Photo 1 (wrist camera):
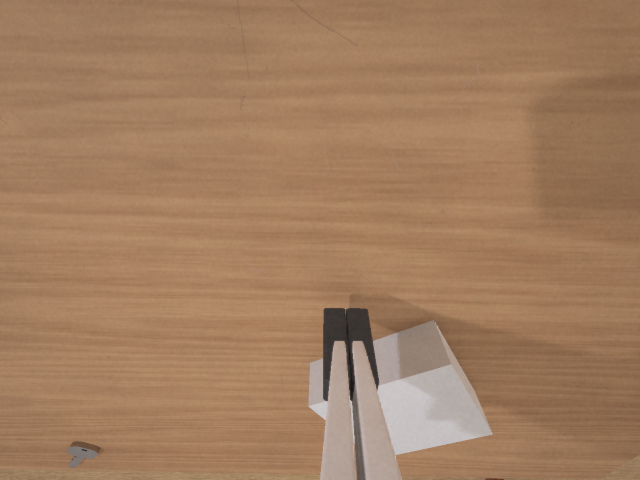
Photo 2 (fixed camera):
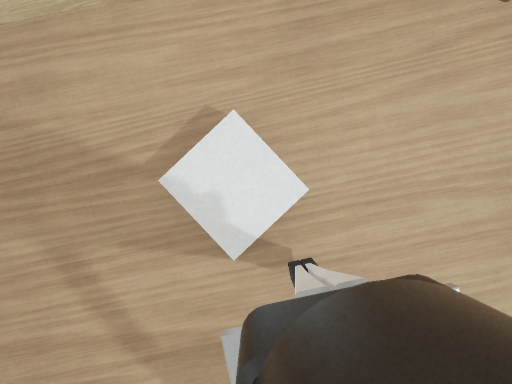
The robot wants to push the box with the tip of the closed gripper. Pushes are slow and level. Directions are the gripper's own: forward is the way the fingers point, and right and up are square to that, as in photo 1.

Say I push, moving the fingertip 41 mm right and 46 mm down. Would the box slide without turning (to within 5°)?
No
